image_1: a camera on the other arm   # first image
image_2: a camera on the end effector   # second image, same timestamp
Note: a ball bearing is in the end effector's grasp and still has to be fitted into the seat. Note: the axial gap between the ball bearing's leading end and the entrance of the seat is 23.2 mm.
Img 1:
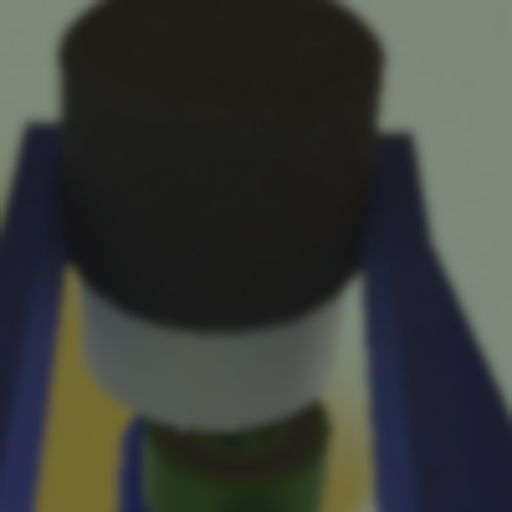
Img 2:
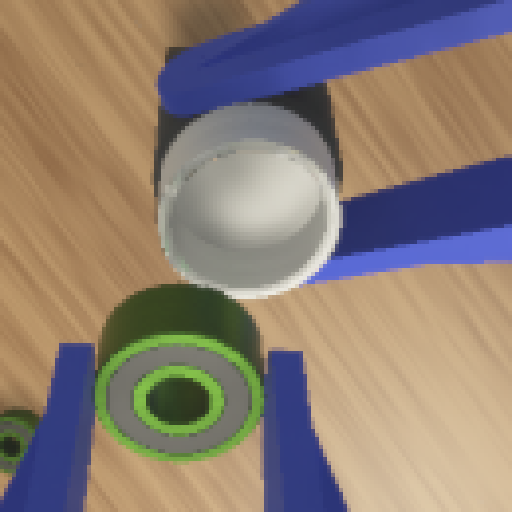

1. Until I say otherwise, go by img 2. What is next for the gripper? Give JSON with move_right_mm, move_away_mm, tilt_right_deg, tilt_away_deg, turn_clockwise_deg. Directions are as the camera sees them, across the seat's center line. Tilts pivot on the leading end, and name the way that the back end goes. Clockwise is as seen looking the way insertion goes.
{"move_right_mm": 10.8, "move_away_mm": -7.9, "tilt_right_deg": 0, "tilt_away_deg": 0, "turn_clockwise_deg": 0}
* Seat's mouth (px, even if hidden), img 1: x=210, y=345
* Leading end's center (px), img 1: x=237, y=422
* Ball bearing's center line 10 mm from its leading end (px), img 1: x=234, y=476
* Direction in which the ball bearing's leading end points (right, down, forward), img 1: [0.00, -0.82, -0.57]
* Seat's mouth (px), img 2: x=248, y=225
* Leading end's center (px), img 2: x=180, y=350
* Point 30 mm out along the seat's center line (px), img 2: x=252, y=335
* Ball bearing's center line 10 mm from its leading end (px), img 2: x=178, y=391
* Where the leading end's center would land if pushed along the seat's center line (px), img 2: x=183, y=266
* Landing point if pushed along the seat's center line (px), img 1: x=244, y=282

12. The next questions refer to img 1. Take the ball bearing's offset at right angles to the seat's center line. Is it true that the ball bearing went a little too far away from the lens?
Yes

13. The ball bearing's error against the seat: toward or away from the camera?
Away
